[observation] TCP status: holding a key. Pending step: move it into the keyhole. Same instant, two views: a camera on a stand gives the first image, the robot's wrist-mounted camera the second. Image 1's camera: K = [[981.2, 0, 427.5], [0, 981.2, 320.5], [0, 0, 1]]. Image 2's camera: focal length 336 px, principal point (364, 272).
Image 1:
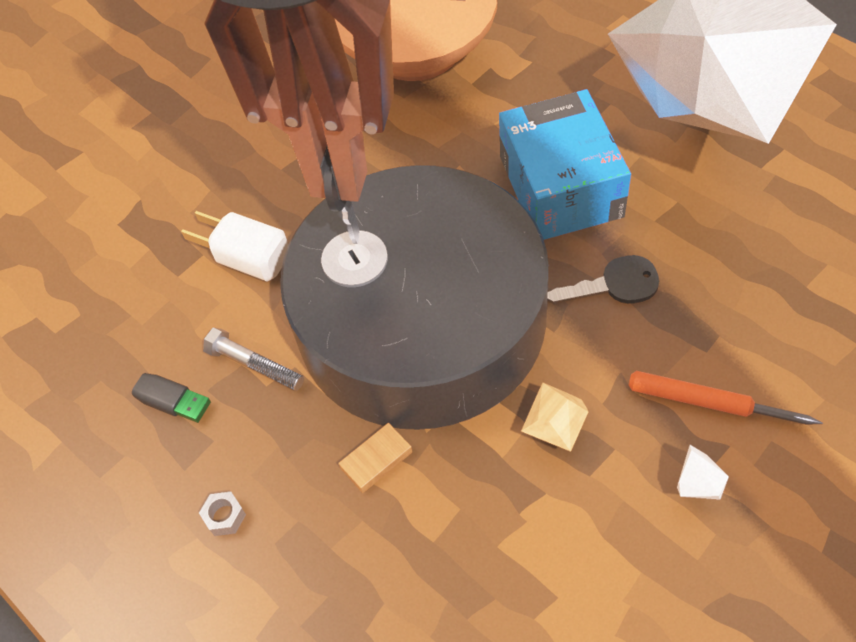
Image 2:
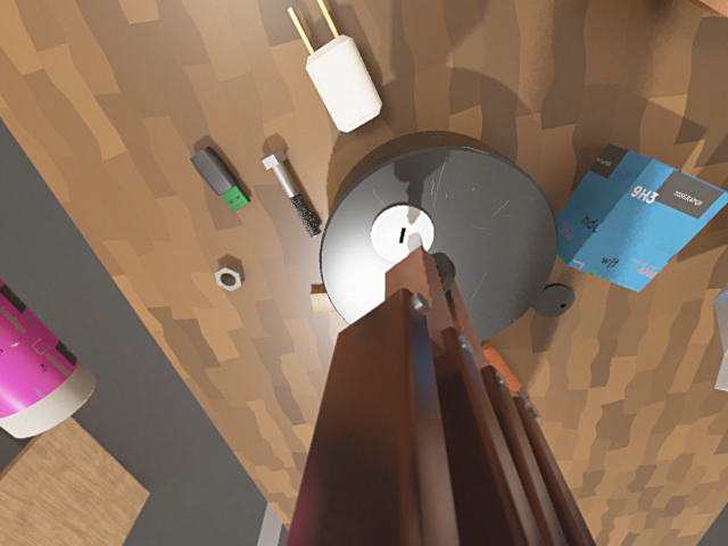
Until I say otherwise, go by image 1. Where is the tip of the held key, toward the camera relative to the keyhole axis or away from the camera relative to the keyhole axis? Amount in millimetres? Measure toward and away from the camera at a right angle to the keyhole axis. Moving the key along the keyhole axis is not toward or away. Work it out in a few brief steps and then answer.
Image 1: tip at (355, 241), keyhole at (354, 257)
Image 2: tip at (411, 236), keyhole at (402, 235)
Let g be the gap along the axis, d the offset away from image 1's camera, and s the offset to the right in image 1
s ≈ 2.4 mm
In image 1 it looks 6.5 mm out along the axis: 0.6 g + 0.8 d = 6.5
In image 2 it looks 1.1 mm out along the axis: 0.43 g - 0.75 d + 0.5 s = 1.1
Solving: g = 6.0 mm, d = 3.6 mm
Final answer: 3.6 mm away
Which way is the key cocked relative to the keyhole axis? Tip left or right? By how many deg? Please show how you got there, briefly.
Tip at (355, 241)
20 mm back along its center line: (347, 213)
If it were straight, that would be at (349, 214)
The difference has a component of 1.2 px left
At about 2.32 px/mm, that's 1.2 / 2.32 = 0.5 mm
Its rear end leans asin(0.5 / 20) = 1° that way, so its tip points right
Final answer: 1° right
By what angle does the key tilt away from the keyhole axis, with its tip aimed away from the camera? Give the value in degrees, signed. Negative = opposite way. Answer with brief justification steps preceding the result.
If it were straight, the key would be seen about 37° from end-on
It's seen about 40° from end-on
Its rear end leans 40 - 37 = 3° away from the camera, so its tip points toward the camera
Final answer: -3
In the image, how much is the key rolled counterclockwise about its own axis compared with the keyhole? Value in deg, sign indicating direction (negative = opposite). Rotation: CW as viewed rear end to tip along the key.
-40
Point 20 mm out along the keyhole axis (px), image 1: (347, 230)
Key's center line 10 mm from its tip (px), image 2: (413, 245)
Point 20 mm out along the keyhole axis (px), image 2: (405, 255)
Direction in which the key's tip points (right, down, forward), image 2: [0.04, -0.48, 0.87]
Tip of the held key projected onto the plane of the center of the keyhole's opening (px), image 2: (410, 231)
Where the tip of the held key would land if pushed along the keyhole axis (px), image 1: (357, 249)
